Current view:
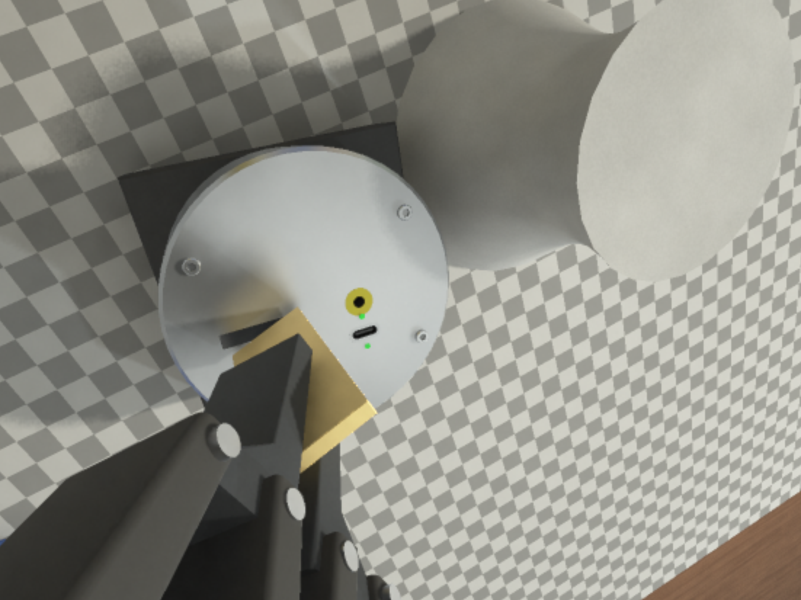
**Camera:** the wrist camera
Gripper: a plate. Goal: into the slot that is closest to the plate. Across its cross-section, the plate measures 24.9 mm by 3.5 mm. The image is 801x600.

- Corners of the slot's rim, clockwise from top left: (218, 335), (300, 311), (304, 325), (223, 349)
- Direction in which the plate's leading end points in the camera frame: [-0.31, -0.29, 0.91]

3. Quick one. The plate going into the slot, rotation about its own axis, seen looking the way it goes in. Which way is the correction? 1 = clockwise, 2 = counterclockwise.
1

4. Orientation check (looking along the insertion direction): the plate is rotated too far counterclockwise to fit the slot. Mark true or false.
True
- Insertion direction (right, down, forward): [-0.33, -0.34, 0.88]
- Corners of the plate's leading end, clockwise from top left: (232, 355), (297, 306), (304, 314), (239, 363)
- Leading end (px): (268, 334)
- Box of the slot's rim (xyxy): [218, 311, 304, 349]

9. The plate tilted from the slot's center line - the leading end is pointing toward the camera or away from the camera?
Away

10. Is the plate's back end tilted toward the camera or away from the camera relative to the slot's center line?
Toward
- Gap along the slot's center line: 4 mm
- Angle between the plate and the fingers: 22 degrees
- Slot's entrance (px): (262, 330)
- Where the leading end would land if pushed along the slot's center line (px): (266, 330)
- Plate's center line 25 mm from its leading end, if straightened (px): (282, 369)

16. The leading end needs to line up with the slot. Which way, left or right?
Left

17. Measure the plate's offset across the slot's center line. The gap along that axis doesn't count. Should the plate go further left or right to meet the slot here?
left
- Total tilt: 3 degrees
